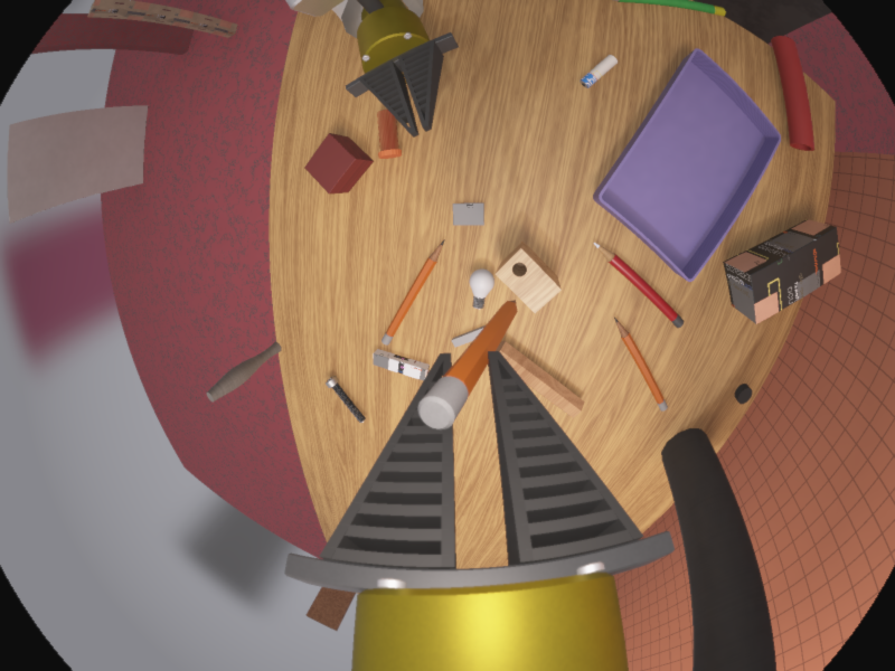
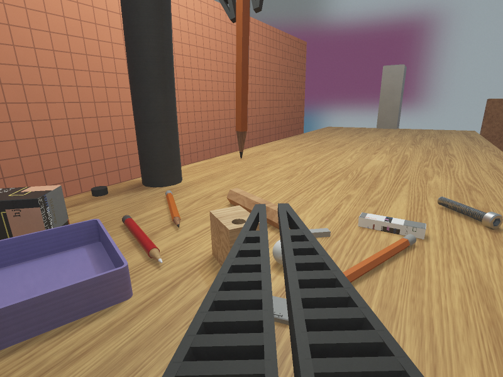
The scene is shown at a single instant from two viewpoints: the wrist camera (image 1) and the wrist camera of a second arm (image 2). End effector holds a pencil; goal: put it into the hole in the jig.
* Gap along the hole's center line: 52.7 mm
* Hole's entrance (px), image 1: x=519, y=269
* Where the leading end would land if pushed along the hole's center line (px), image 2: x=242, y=217
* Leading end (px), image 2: x=241, y=158
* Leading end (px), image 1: x=515, y=300
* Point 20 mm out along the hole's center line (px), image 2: x=237, y=199
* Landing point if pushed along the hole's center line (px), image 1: x=518, y=280

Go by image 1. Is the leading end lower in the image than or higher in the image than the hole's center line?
Lower

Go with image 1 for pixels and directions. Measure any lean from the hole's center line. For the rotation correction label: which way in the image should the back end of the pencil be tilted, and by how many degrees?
Right, 5°

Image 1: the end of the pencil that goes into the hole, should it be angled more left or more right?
left
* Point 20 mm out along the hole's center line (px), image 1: x=518, y=275
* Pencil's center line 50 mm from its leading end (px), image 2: x=242, y=94
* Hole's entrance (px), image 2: x=238, y=221

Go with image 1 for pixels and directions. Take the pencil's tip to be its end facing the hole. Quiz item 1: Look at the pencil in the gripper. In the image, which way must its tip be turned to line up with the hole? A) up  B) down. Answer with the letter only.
A

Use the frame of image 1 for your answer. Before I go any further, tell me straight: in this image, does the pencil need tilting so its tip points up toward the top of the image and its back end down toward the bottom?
Yes
